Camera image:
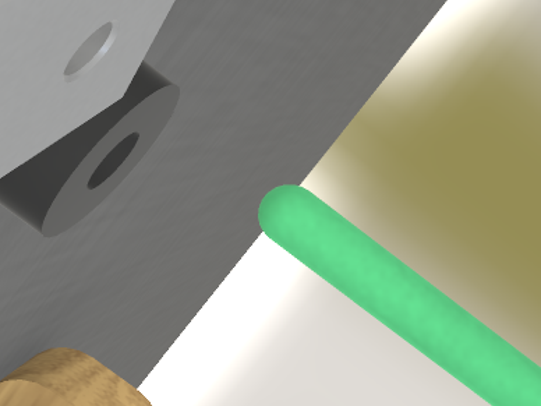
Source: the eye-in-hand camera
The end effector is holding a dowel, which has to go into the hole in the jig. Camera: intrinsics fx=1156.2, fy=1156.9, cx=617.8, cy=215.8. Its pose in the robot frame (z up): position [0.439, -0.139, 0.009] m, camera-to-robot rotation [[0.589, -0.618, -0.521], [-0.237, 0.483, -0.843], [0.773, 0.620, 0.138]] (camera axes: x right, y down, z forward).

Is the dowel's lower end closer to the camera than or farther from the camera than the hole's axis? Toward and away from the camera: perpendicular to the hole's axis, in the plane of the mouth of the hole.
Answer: closer
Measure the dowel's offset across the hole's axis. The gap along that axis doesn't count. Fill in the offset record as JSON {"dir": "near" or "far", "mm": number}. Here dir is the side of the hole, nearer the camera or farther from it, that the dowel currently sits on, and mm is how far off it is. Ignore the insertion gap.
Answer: {"dir": "near", "mm": 1.0}
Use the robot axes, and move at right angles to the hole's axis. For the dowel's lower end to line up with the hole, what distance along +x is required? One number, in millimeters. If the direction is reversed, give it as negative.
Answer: -0.2
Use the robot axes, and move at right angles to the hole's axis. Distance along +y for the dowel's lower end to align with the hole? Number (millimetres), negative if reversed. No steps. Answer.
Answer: -1.2
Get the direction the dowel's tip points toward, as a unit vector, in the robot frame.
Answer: [-0.01, 0.00, -1.00]
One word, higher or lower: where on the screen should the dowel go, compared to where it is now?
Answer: higher
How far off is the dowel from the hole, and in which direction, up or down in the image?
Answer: 0.7 mm down
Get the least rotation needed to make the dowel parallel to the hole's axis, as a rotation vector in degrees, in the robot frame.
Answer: [0, 0, 0]
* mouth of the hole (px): (91, 51)
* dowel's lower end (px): (265, 196)
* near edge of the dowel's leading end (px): (264, 195)
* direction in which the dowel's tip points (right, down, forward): [-0.78, -0.62, -0.13]
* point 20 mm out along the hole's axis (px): (321, 227)
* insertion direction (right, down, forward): [-0.77, -0.62, -0.14]
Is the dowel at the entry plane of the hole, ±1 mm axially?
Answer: no
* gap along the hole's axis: 15.6 mm
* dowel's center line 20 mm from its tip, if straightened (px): (486, 365)
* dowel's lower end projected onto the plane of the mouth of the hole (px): (81, 56)
